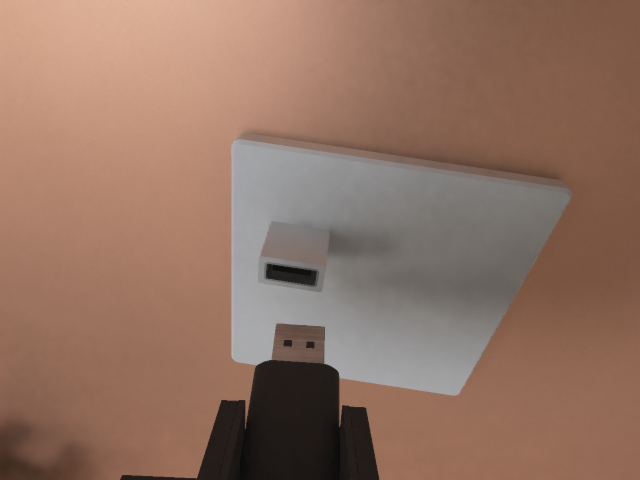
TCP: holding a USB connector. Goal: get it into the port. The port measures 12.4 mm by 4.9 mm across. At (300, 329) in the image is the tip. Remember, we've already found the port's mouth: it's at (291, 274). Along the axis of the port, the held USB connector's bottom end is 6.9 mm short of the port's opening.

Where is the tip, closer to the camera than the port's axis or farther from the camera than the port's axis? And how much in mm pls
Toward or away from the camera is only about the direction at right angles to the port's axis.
Farther, 11 mm
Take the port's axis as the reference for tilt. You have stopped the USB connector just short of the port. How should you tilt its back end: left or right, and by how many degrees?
Left, 4°
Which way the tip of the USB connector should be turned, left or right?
It should be turned to the right.
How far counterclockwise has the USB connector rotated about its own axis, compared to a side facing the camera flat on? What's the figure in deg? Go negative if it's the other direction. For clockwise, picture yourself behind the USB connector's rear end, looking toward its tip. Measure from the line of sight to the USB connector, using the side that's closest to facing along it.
0
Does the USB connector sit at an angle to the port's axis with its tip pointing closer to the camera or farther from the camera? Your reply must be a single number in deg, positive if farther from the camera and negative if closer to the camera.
-5
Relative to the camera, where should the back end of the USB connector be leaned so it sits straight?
Toward the camera
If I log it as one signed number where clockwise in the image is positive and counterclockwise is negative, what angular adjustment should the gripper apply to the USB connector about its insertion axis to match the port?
3°
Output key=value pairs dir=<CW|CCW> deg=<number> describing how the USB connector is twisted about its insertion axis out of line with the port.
dir=CCW deg=3
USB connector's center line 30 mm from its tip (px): (290, 457)
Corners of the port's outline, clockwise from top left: (266, 263), (317, 271), (315, 285), (265, 278)
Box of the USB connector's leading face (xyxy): [276, 322, 325, 336]
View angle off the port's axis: 42°
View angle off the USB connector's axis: 54°
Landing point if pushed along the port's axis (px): (303, 309)
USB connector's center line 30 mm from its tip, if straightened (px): (281, 450)
